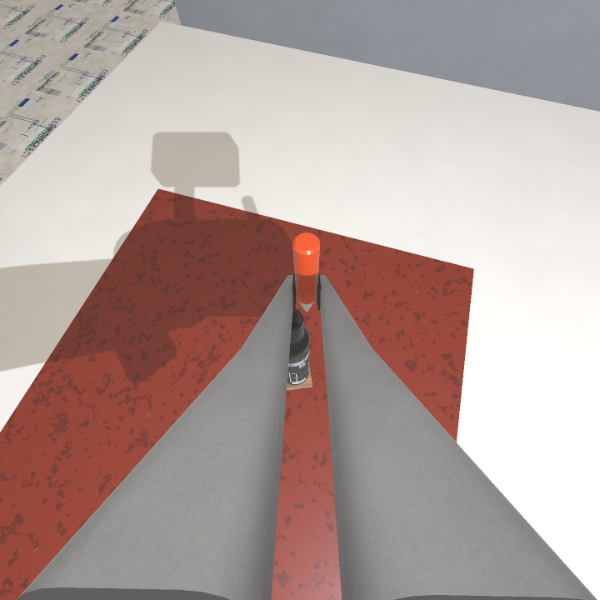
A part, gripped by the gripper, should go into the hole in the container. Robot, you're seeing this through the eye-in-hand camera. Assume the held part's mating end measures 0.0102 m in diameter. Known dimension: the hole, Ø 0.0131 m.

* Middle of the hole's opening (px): x=289, y=319
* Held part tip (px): x=306, y=309
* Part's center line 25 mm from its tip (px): x=306, y=288
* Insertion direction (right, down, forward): [0.02, 0.49, 0.87]
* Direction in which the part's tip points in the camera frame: [0.02, 0.46, 0.89]
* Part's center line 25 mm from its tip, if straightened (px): x=306, y=286
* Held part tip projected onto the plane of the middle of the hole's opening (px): x=306, y=318

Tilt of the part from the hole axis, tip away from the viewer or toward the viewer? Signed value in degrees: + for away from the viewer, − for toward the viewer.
+3
